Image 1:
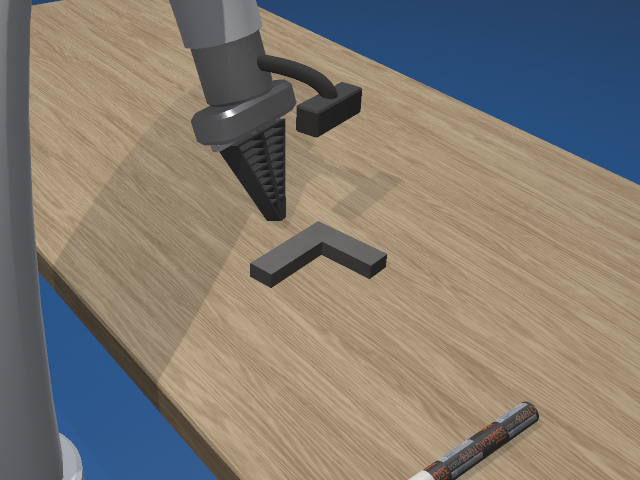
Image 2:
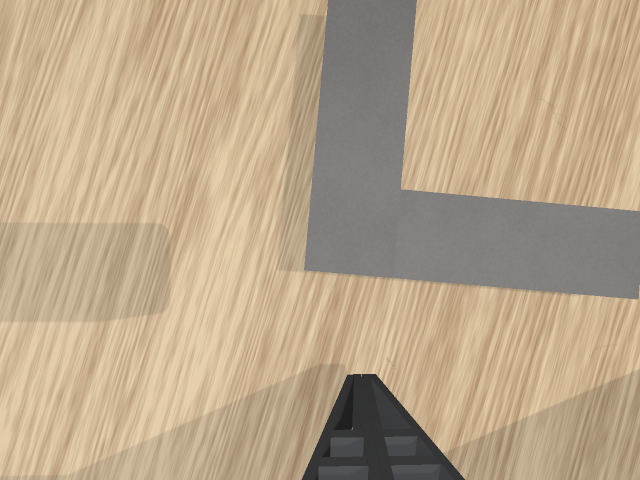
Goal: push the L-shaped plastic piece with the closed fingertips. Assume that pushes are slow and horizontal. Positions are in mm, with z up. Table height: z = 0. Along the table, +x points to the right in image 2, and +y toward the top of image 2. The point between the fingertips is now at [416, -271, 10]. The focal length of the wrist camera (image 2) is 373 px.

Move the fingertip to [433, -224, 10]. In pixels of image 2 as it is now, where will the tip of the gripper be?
[420, 229]

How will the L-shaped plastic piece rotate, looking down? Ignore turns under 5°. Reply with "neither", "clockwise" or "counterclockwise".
neither

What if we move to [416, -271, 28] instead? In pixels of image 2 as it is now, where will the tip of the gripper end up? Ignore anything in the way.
[370, 432]

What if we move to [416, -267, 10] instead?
[360, 386]
